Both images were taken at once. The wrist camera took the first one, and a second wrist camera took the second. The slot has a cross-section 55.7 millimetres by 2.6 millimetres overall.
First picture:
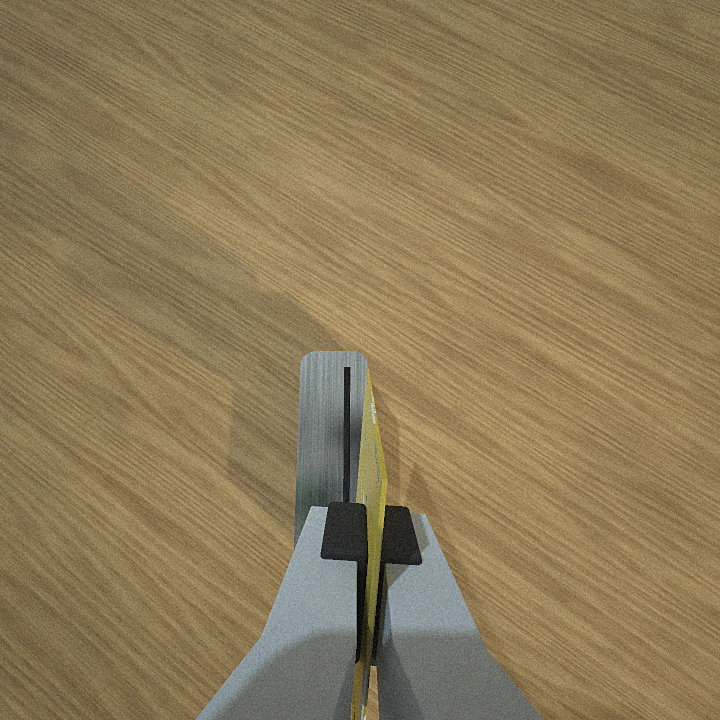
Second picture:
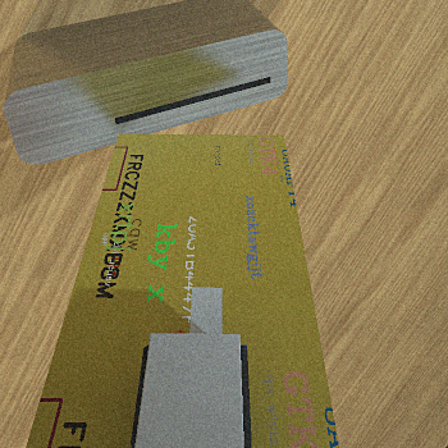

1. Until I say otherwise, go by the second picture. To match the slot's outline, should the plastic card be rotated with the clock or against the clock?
against

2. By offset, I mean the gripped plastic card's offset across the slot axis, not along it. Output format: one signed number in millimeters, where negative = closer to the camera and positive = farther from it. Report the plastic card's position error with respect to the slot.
6

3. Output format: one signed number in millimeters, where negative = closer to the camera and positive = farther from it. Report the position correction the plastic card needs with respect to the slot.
-6

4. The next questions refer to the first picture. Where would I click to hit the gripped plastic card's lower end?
[362, 440]

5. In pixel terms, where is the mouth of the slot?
[346, 434]

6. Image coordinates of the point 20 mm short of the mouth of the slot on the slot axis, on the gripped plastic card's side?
[343, 434]

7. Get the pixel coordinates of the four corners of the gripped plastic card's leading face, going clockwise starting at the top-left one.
[366, 373], [368, 373], [358, 503], [355, 503]

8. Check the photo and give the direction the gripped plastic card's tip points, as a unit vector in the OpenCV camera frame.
[0.00, -0.13, 0.99]

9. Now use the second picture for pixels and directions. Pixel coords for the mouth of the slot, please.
[196, 99]

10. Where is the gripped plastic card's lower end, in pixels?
[201, 135]

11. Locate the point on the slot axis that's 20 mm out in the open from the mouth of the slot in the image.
[214, 136]

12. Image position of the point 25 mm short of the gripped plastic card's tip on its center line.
[197, 199]

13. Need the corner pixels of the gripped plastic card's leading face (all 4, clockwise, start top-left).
[123, 133], [279, 134], [279, 136], [123, 135]

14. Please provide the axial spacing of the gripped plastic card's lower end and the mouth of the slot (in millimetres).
10

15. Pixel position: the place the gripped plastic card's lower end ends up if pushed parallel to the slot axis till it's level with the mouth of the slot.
[192, 116]

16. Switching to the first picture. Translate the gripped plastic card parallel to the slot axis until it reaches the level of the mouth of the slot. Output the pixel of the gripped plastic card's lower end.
[362, 439]

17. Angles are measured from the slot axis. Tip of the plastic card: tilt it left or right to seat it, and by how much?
Right by 2°

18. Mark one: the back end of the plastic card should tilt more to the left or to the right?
left

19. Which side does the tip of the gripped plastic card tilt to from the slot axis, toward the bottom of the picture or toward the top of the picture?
Up

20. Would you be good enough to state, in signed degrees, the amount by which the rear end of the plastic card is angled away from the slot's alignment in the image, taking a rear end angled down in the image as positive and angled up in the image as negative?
+19°

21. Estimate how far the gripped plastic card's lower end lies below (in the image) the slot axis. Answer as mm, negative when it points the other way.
2

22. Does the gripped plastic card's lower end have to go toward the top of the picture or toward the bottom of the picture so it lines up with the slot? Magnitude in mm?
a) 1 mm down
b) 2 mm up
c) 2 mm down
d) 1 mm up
b
